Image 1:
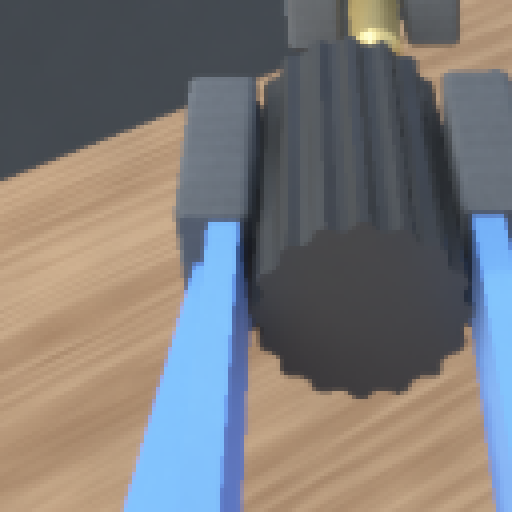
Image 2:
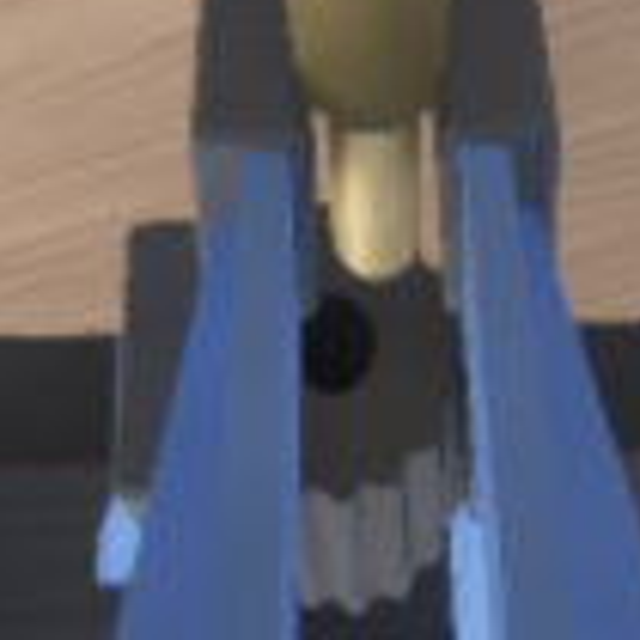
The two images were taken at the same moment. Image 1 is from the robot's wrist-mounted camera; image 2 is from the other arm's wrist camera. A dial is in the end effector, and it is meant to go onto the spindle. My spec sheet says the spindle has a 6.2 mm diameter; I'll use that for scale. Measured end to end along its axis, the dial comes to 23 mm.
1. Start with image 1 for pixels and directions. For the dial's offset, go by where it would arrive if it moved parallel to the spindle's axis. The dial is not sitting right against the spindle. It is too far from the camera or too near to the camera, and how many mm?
Too near to the camera, by 2.4 mm.

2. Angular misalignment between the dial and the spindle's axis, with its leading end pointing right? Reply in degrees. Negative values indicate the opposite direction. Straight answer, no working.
-1
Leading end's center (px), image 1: [348, 112]
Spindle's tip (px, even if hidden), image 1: [377, 60]
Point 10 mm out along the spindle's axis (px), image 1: [382, 124]
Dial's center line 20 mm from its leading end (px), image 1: [360, 283]
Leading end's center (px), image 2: [332, 342]
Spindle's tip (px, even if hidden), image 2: [377, 237]
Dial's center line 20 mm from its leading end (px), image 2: [345, 447]
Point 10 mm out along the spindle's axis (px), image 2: [380, 300]
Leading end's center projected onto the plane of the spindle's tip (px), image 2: [327, 276]
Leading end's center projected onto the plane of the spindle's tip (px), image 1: [345, 43]
